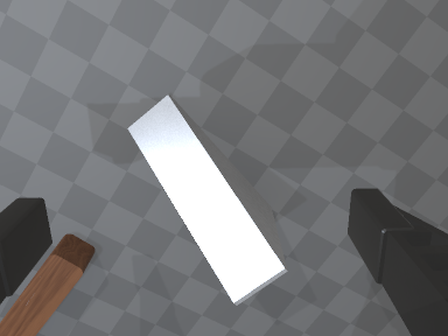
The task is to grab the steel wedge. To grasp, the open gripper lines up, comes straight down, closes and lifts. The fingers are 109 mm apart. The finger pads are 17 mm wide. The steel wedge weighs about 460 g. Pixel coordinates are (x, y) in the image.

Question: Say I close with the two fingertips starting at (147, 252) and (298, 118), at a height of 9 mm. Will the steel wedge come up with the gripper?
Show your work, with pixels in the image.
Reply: Way in: clear.
The fingers overlap it by 27 mm from their tips.
Width at the pads: 27 mm
Once gripped, the pads press on it head-on.
Weight: about 460 g
Center of mass: (217, 200), 1 mm horizontally from the middle of where it's gripped
The pads can hold that.
Answer: Yes
